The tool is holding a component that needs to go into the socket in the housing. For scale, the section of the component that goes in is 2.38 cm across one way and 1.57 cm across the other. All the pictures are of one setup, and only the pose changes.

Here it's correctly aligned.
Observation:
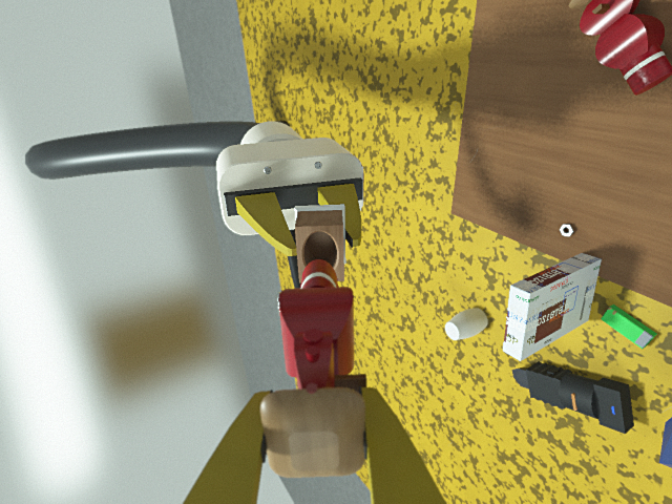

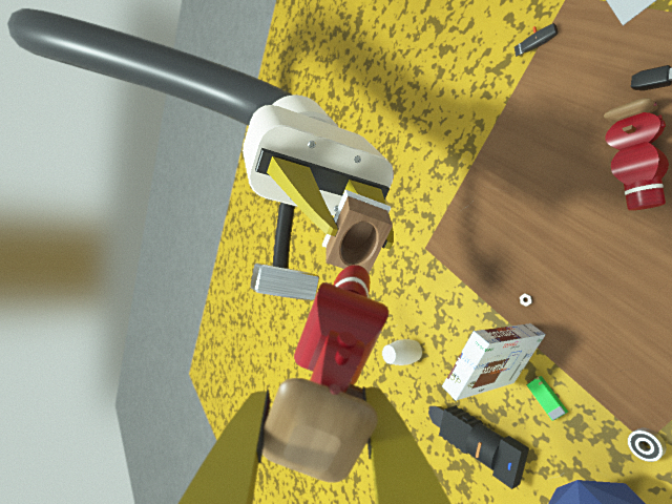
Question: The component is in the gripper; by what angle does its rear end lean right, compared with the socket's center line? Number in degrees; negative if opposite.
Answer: -10
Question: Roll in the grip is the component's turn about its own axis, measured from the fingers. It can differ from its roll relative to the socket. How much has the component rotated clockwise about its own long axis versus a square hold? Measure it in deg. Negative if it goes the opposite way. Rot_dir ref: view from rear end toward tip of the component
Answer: 20

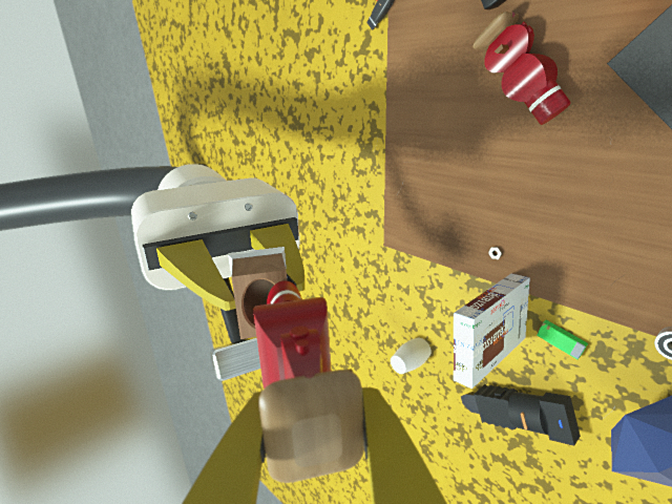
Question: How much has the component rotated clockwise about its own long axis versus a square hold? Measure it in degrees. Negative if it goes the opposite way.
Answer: -1

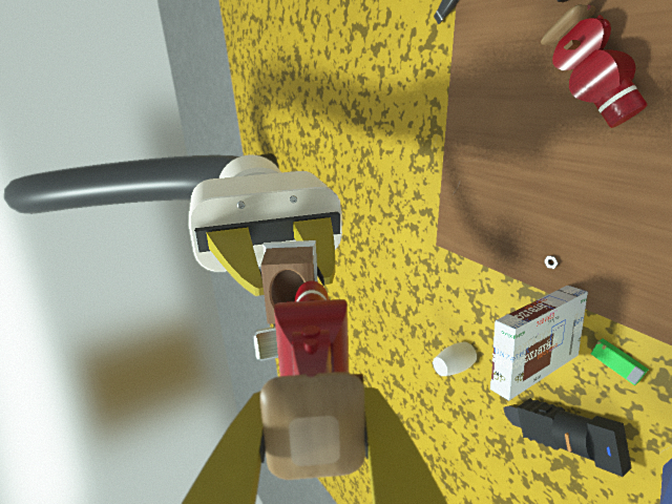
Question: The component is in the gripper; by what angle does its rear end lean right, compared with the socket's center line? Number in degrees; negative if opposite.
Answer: 1
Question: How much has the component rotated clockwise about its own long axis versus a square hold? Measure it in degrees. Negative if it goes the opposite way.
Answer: 0

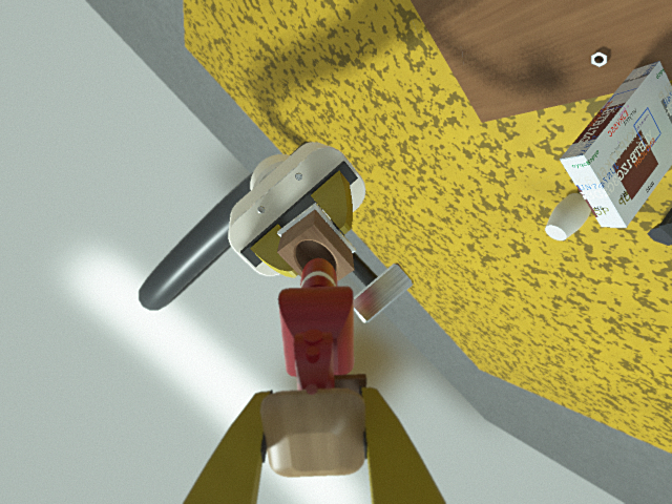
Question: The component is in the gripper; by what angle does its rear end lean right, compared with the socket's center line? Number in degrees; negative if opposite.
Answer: 0
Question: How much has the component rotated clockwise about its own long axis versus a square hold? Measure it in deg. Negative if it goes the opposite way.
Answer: 0

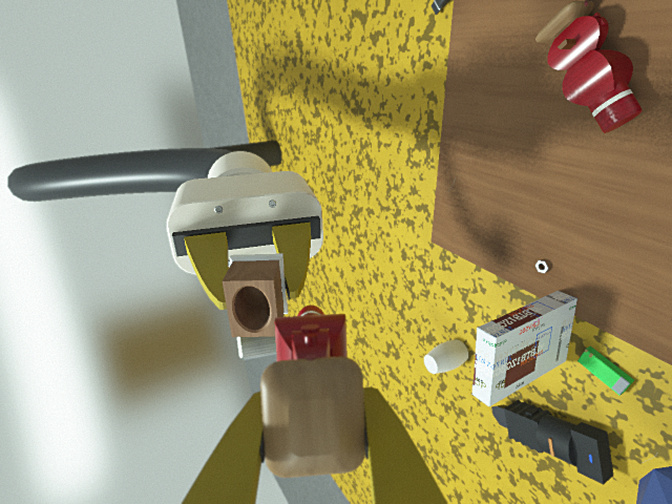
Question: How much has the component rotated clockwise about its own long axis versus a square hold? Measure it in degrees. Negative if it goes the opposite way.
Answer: 0

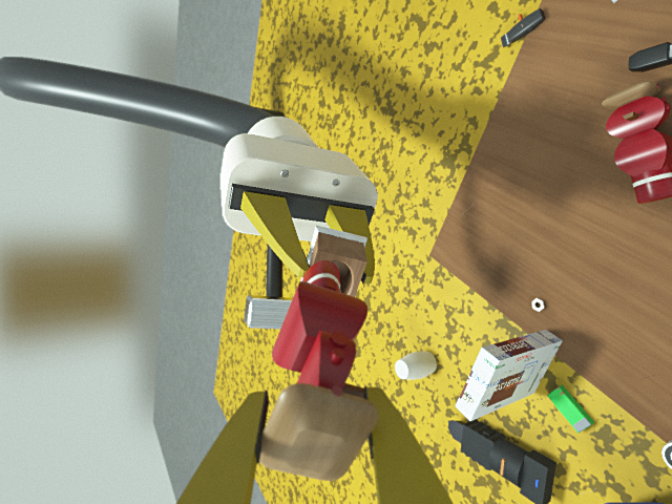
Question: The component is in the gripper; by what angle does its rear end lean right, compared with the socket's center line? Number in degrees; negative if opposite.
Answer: 0
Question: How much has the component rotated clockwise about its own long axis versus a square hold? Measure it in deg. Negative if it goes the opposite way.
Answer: 23
